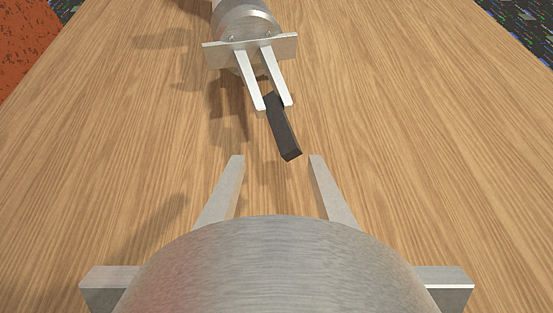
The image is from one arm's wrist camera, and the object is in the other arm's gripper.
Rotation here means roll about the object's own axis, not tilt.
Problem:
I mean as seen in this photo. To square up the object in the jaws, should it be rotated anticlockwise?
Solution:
No
